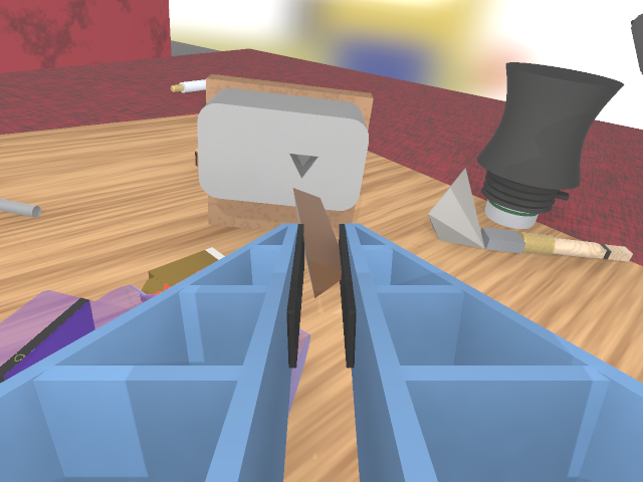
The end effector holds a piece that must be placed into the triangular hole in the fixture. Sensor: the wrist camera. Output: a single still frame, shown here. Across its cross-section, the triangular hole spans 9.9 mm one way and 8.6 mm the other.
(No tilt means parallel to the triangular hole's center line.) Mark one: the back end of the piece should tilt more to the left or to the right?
left
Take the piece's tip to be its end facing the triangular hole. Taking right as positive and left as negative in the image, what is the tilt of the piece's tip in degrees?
-7°
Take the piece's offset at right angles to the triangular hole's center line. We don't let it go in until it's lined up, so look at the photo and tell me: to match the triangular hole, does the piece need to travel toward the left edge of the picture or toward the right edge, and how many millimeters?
Toward the left edge, 1 mm
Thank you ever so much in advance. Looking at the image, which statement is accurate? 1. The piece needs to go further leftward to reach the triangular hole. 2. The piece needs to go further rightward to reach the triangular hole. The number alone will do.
1
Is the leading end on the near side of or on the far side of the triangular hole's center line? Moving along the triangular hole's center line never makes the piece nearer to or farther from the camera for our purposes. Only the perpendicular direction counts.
far side
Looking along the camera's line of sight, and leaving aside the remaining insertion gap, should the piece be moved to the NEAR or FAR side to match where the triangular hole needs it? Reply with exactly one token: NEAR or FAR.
NEAR
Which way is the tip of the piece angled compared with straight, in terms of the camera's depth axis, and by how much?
Away from the camera, 7°
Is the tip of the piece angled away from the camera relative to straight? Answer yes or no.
yes
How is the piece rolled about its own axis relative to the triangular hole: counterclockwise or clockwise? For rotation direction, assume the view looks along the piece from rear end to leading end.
clockwise
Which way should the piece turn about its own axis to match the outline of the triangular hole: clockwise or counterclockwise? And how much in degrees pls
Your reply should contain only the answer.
17° counterclockwise
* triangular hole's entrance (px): [303, 163]
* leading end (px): [303, 200]
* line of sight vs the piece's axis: 20°
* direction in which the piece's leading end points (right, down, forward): [-0.13, -0.41, 0.90]
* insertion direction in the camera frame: [0.00, -0.51, 0.86]
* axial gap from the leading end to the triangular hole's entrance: 28 mm
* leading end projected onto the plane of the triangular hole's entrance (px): [306, 166]
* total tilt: 9°
